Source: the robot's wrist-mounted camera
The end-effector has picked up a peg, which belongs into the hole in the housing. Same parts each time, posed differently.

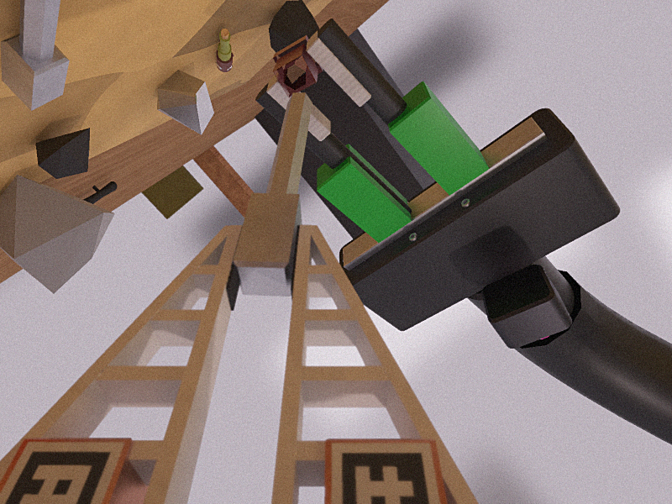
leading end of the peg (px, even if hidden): [300, 102]
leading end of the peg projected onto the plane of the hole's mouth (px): [304, 78]
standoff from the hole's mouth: 27.6 mm

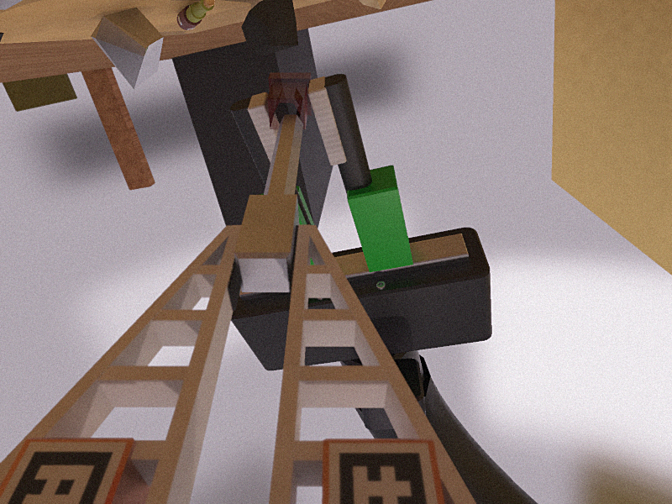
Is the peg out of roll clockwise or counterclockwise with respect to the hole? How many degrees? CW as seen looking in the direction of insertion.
1° counterclockwise
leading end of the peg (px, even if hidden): [291, 124]
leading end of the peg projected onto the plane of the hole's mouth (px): [291, 121]
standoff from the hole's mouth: 2.3 mm

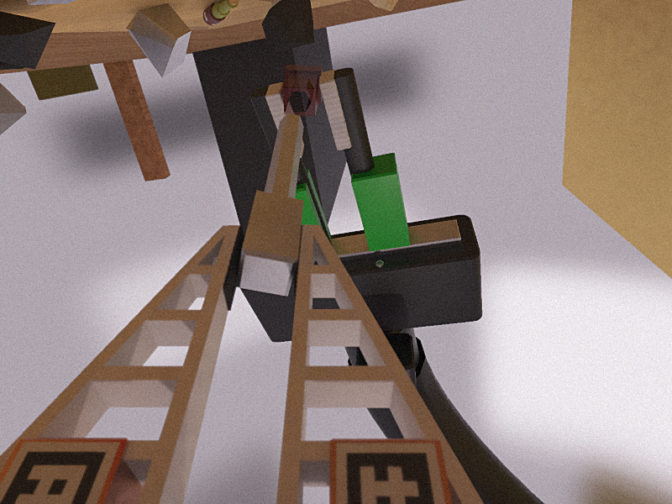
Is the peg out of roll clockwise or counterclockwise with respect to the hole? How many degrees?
13° clockwise
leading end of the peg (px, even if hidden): [291, 123]
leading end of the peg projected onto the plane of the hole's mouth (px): [299, 96]
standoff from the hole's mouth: 27.9 mm
